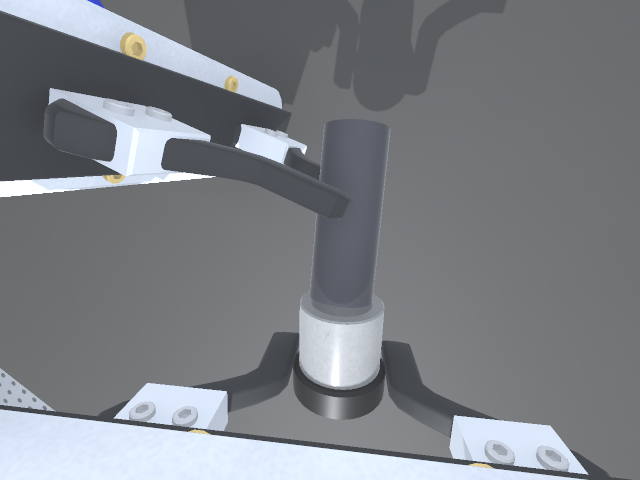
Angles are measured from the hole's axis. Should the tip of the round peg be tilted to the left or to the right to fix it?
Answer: The tip should be tilted to the right.
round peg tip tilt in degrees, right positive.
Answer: -3
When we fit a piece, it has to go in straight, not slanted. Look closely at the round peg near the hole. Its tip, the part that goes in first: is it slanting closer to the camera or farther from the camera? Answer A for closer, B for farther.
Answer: A
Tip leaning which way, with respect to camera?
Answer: Toward the camera.
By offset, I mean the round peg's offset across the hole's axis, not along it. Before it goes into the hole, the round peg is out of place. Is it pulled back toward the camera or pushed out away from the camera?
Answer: Pulled back
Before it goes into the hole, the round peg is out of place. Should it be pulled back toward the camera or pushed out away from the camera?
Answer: Pushed out
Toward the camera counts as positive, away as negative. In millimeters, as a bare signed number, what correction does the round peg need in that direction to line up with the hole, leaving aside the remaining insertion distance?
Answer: -2
